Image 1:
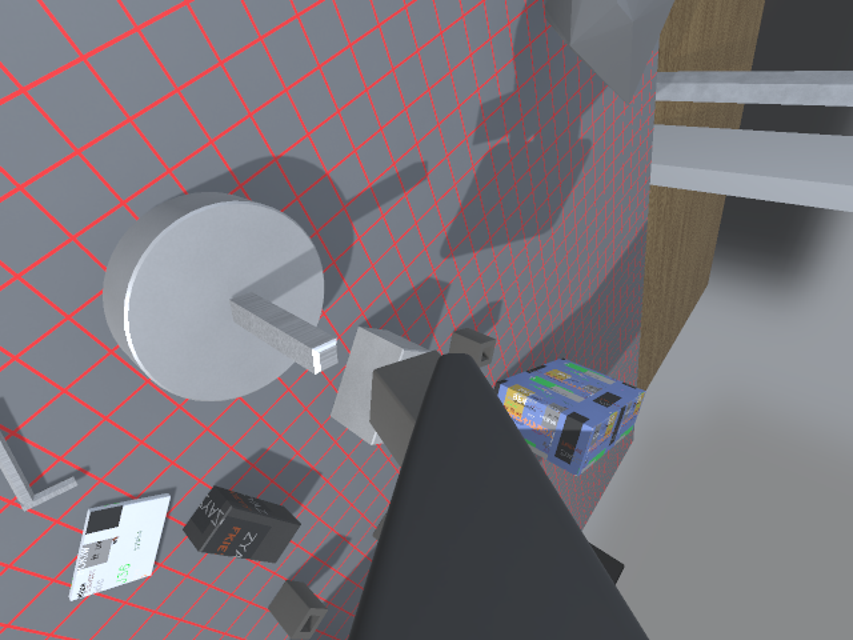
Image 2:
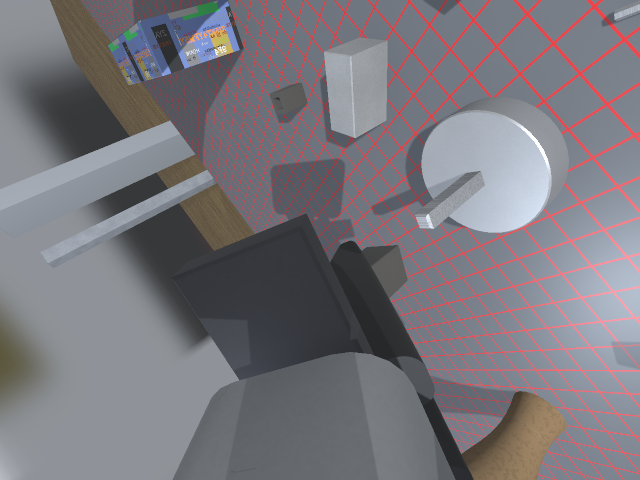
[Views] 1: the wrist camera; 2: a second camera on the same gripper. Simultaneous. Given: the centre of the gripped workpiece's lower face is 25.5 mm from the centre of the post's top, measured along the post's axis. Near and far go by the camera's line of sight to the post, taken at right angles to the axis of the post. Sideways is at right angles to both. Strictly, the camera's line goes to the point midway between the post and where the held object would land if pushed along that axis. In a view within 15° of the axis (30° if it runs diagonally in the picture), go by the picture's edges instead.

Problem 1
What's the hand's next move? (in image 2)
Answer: Swing the gripped workpiece's back end 17° away from the camera, pivoting on its leading end. Shift the gripped workpiece 3.4 mm up in the image and 2.1 mm toward the camera. Then guide it straight on.
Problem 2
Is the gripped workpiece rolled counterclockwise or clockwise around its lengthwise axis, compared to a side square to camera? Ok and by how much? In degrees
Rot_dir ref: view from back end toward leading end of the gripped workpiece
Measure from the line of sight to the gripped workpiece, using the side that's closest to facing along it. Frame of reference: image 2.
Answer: Clockwise, 32°
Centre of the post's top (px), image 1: (328, 357)
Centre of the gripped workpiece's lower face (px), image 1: (402, 385)
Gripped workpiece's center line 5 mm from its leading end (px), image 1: (415, 401)
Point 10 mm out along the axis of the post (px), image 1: (355, 373)
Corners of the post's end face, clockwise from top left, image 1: (318, 352), (336, 344), (337, 362), (320, 370)
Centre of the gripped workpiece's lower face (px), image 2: (386, 263)
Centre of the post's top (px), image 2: (422, 222)
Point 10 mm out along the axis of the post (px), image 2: (407, 234)
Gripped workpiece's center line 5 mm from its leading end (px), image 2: (380, 268)
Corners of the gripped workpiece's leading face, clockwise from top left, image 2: (366, 246), (398, 244), (408, 280), (375, 280)
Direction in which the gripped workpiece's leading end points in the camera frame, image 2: [0.64, -0.37, 0.67]
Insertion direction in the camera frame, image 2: [0.74, -0.52, 0.43]
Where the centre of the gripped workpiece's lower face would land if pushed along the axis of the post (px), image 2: (425, 230)
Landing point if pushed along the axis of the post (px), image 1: (327, 343)
